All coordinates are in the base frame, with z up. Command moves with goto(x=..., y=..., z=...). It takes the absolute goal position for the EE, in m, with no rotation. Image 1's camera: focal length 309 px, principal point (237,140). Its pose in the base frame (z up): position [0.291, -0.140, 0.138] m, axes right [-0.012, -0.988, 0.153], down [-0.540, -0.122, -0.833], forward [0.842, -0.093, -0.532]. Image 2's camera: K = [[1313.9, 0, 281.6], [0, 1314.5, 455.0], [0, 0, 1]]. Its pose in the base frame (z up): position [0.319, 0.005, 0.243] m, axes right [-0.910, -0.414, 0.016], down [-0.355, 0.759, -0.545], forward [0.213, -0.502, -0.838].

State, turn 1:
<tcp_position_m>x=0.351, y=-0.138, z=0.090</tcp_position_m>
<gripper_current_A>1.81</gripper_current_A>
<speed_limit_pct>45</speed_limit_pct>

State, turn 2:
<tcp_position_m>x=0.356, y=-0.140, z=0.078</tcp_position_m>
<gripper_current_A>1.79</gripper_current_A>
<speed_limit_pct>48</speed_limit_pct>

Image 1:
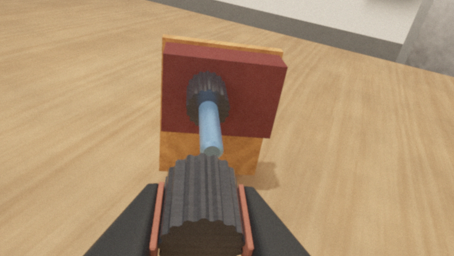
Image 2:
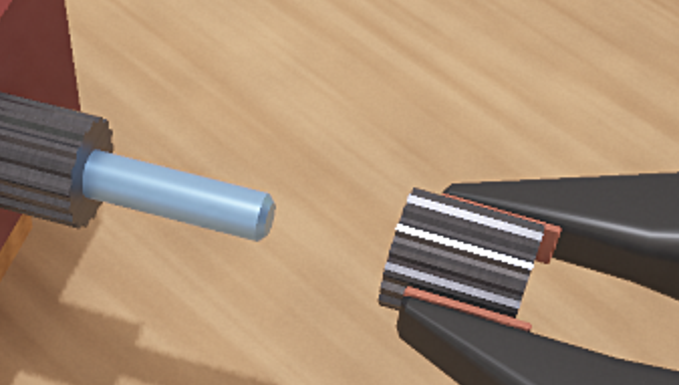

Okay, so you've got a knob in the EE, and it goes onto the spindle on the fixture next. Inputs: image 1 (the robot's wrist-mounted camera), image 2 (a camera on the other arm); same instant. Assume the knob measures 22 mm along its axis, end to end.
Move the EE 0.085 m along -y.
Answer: goto(x=0.356, y=-0.225, z=0.078)
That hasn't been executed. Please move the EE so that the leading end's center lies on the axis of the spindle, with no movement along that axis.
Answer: goto(x=0.357, y=-0.145, z=0.071)
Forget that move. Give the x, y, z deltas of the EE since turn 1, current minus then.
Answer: x=0.005, y=-0.002, z=-0.012
